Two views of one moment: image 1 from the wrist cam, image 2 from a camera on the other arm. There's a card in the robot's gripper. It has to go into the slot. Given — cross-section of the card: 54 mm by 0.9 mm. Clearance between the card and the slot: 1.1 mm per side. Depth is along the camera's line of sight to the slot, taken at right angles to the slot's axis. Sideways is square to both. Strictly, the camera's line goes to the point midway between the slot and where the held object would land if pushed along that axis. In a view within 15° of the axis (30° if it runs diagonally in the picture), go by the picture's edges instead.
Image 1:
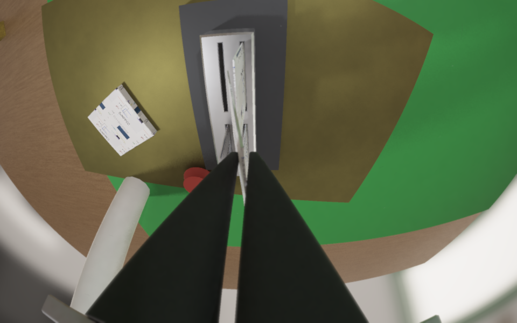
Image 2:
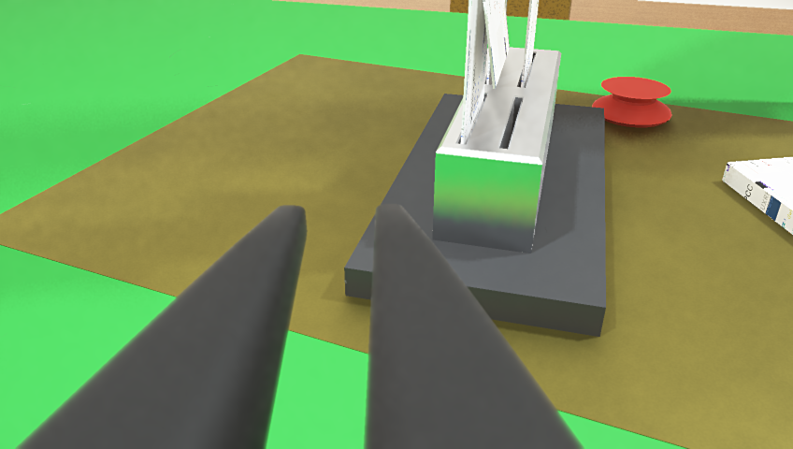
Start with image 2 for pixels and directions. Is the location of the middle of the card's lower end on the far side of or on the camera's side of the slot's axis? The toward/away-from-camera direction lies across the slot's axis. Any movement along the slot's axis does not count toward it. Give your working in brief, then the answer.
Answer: Image 2: tip at (501, 66), slot at (511, 119)
Image 1: tip at (231, 106), slot at (222, 79)
Let g be the gap along the axis, d the offset away from image 2's camera, and s the offset to the right in image 2
s ≈ -5.9 mm
In image 2 it looks 21.0 mm out along the axis: 0.93 g + 0.37 d = 21.0
In image 1 it looks 15.1 mm out along the axis: 0.36 g + 0.77 d + 0.53 s = 15.1
Solving: g = 16.2 mm, d = 16.1 mm
Final answer: far side
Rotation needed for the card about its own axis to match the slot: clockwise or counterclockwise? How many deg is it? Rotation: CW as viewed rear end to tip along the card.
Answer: 1° clockwise
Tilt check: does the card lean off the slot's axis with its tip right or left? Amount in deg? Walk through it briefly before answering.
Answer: Tip at (501, 66)
20 mm back along its center line: (496, 17)
If it were straight, that would be at (506, 17)
The difference has a component of 9.4 px left
At about 2.56 px/mm, that's 9.4 / 2.56 = 3.7 mm
Its rear end leans asin(3.7 / 20) = 11° that way, so its tip points right
Final answer: 11° right
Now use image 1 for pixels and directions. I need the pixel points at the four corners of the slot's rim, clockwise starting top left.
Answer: (217, 43), (222, 42), (227, 111), (223, 111)
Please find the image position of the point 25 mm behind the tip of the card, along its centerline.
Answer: (233, 123)
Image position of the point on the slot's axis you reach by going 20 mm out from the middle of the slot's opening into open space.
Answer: (218, 88)
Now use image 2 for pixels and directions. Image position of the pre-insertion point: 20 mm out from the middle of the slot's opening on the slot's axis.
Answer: (516, 70)
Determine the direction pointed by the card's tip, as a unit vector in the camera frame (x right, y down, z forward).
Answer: [0.18, 0.86, 0.47]
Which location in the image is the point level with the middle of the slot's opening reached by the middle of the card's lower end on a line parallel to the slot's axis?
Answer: (498, 104)
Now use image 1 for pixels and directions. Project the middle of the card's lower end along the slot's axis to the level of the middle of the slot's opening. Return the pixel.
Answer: (233, 97)
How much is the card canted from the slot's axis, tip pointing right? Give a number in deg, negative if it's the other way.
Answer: -9
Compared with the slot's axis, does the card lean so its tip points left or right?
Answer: left
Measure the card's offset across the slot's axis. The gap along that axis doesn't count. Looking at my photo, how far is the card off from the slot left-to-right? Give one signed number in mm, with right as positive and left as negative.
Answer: +12.8 mm
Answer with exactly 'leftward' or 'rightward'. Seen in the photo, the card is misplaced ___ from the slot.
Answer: rightward
